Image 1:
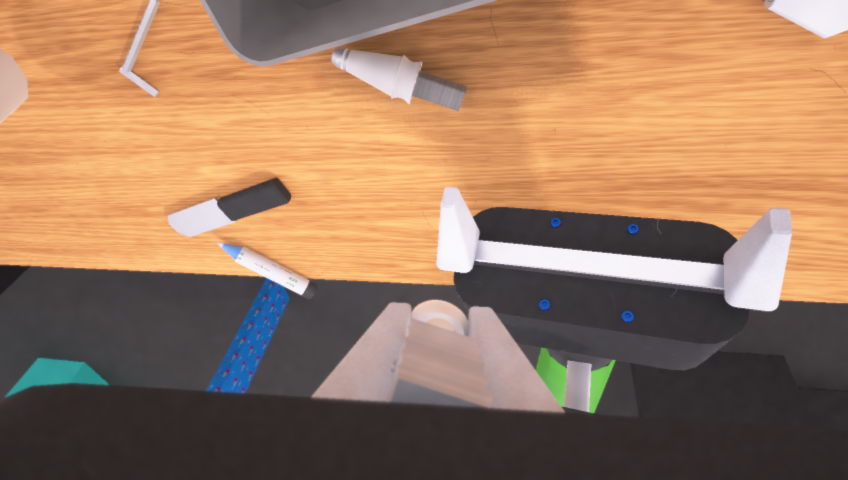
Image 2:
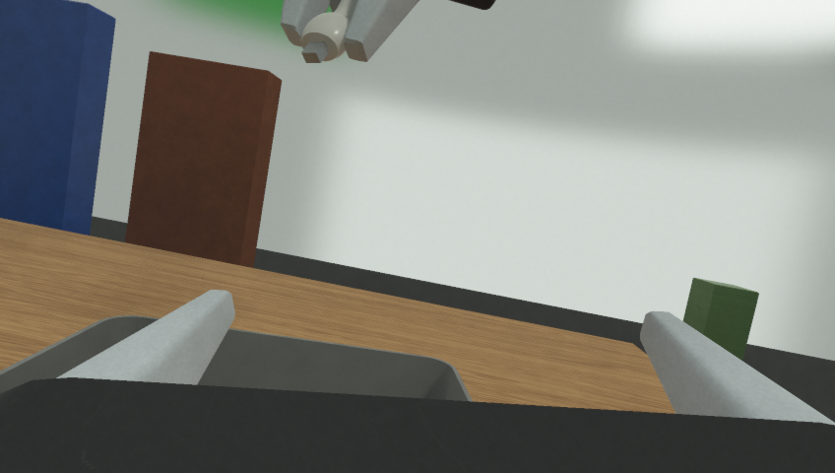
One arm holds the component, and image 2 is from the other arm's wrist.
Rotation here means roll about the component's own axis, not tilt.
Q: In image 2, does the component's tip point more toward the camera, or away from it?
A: Toward
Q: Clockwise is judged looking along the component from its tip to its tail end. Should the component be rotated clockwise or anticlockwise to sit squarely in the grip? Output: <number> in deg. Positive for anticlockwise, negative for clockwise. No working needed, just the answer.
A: -15.6
